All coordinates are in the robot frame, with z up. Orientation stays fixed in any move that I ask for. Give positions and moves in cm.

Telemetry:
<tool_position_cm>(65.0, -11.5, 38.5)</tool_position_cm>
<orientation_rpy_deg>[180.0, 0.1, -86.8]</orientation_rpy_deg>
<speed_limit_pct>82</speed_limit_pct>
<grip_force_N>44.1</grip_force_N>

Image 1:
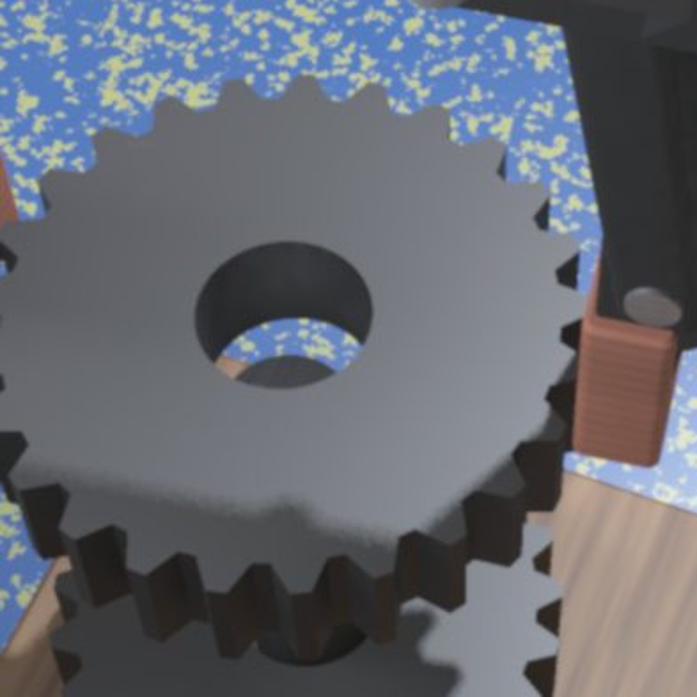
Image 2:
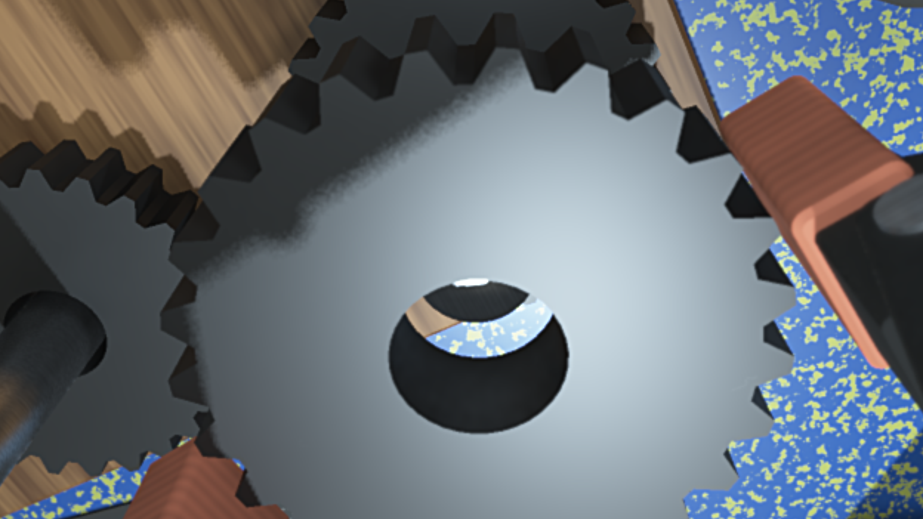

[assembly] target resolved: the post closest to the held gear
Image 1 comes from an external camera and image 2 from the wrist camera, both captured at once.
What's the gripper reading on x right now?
65.0
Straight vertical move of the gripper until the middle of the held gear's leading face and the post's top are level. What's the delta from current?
(0.0, 0.0, -0.2)
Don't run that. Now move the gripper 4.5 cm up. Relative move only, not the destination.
(0.0, 0.0, 4.5)
